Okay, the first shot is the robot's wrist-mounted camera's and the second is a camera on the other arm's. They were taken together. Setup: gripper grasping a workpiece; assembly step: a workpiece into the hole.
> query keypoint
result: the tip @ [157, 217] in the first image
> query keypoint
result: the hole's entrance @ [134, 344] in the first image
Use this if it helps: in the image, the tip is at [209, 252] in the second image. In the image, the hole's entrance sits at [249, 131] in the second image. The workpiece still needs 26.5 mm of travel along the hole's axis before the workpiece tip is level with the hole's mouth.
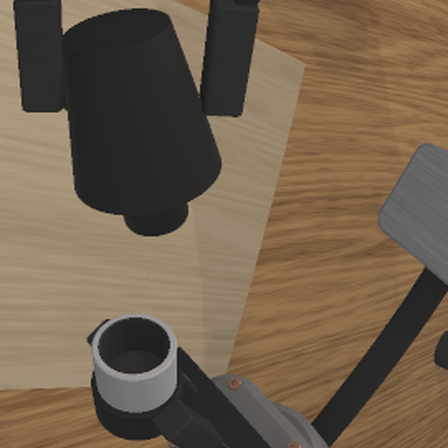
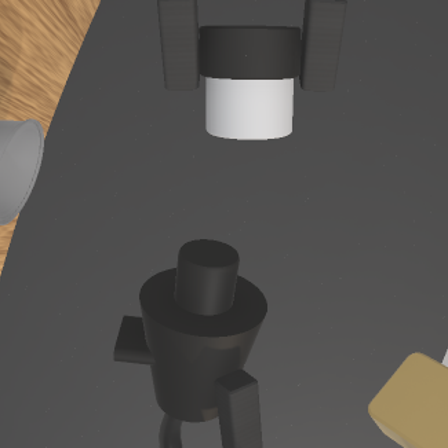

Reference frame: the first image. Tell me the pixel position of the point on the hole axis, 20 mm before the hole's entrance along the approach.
[129, 287]

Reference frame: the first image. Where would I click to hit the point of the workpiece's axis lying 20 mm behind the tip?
[141, 142]

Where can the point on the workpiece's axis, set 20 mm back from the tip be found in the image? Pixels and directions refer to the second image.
[201, 321]

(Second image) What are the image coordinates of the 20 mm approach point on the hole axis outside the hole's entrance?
[248, 207]

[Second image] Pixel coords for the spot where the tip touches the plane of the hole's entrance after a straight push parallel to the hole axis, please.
[207, 143]

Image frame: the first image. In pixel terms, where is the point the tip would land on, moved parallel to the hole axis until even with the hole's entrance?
[159, 295]

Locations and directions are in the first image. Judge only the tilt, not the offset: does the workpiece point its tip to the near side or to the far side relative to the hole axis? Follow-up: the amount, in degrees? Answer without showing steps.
4° to the near side

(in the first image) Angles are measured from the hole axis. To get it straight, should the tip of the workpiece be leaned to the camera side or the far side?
Lean it 4° to the far side.

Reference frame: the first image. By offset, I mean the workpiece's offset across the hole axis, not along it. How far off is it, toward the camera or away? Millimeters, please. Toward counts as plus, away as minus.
-15.6 mm

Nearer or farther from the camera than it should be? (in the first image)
farther

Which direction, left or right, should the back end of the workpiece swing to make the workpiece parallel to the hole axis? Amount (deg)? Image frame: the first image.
7° right

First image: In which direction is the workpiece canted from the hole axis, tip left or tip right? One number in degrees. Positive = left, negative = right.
-7
